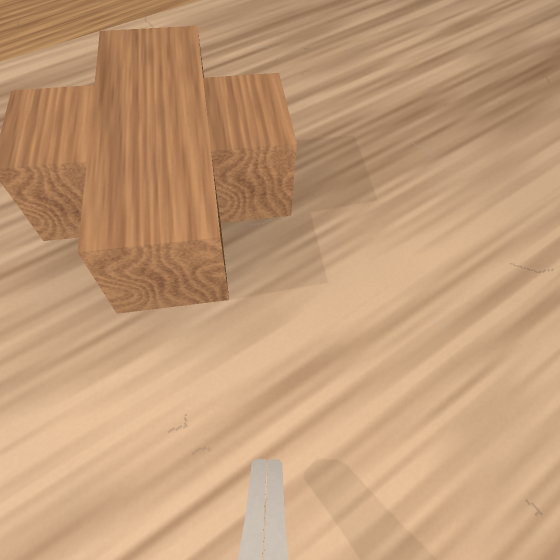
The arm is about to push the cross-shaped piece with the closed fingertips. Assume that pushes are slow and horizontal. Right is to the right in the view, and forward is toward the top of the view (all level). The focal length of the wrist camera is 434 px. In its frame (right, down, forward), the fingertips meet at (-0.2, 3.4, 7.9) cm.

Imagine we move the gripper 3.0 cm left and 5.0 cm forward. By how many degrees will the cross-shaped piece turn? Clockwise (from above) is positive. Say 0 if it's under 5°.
8
